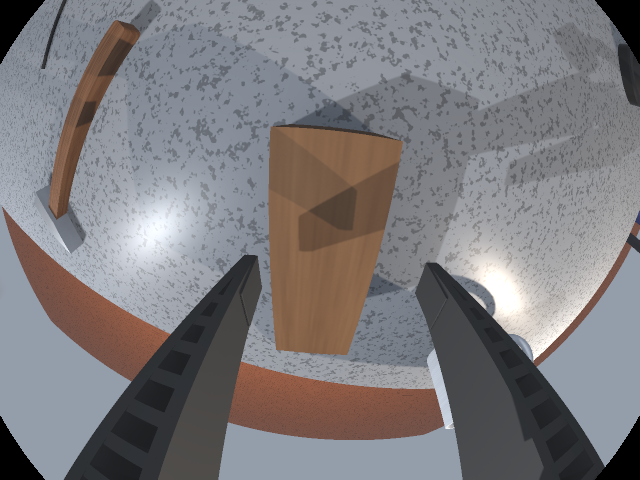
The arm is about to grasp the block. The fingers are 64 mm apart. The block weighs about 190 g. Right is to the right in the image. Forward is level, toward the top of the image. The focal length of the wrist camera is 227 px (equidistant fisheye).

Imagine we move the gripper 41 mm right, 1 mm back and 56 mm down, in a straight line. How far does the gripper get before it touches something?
About 19 mm

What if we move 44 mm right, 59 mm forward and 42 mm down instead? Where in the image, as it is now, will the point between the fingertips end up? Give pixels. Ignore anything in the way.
(430, 122)
